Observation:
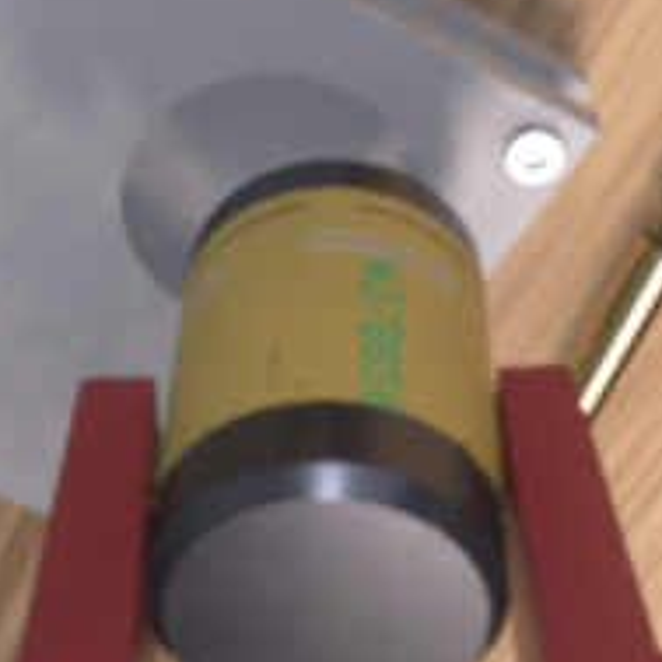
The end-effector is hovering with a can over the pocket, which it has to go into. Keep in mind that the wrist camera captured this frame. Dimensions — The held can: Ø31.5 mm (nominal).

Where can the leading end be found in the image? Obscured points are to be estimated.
[335, 275]
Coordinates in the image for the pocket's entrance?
[274, 209]
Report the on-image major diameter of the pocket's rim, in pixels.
305
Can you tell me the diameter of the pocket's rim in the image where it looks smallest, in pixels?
256
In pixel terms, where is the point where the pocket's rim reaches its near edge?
[271, 73]
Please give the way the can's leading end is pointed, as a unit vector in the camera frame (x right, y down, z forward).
[0.01, -0.63, 0.78]
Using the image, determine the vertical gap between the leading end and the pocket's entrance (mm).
11.8
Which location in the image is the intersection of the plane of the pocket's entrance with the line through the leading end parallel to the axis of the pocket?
[333, 214]
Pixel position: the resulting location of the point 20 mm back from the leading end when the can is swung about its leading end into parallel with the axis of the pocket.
[339, 393]
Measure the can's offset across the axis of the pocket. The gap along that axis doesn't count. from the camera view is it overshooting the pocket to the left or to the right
to the right
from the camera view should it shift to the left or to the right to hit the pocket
to the left
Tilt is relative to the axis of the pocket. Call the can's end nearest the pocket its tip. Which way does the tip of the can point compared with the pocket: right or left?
Right
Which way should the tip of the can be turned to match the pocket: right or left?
Left
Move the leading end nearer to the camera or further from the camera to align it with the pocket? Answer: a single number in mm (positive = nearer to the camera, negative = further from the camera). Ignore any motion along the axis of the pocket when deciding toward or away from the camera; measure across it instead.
0.7
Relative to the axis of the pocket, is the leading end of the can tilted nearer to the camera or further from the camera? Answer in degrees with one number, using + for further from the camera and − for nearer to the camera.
0
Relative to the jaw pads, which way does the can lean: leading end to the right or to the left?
Right
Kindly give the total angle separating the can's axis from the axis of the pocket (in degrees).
2
